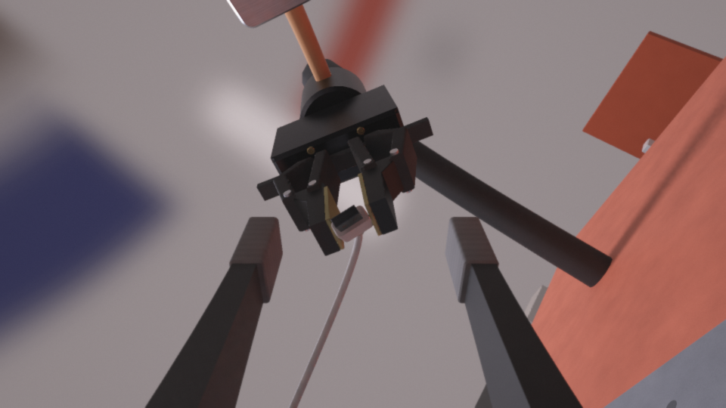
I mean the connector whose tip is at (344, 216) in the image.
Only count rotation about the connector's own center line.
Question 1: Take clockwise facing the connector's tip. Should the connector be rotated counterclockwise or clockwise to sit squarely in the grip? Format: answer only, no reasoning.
clockwise

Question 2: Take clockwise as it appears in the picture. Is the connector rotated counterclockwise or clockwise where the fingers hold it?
counterclockwise

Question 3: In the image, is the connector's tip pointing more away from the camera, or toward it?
toward
